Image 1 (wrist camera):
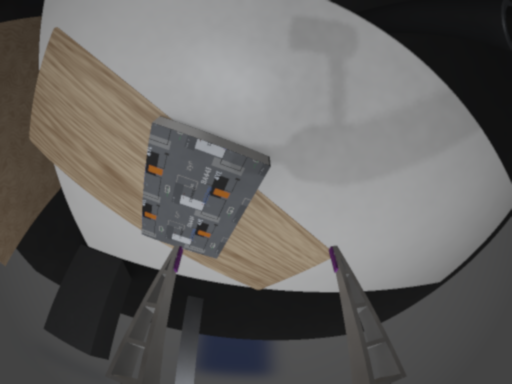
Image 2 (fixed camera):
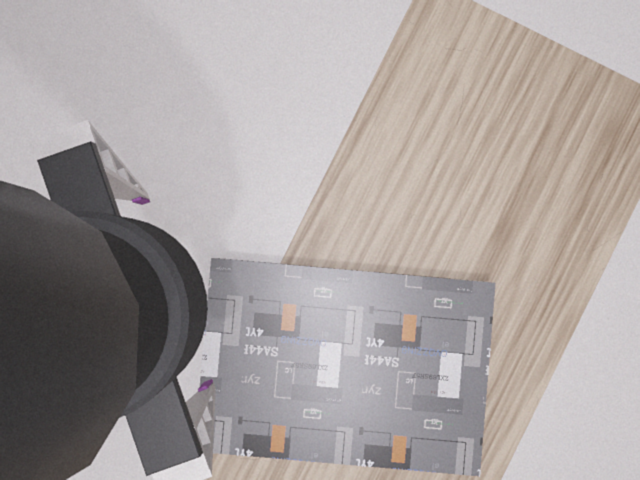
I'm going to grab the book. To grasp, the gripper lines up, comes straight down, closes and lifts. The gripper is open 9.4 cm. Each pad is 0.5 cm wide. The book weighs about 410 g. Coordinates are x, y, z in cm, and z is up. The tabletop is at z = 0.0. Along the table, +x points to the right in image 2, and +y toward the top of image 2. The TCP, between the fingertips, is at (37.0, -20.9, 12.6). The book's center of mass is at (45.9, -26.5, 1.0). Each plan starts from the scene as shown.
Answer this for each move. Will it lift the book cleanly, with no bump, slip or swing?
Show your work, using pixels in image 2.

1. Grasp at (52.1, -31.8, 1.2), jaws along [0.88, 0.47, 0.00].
Open fingertips: (374, 477) and (496, 411)
Their height above the table: 1.2 cm
Way in: clear.
The fingers overlap it by 0.8 cm from their tips.
They meet a corner or a slope.
That's too steep for friction to hold.
Answer: No.

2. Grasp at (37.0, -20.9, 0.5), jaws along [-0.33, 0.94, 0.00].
Open fingertips: (193, 217) and (238, 345)
Their height above the table: 0.5 cm
Way in: a finger hits the book at (239, 349).
Answer: No.
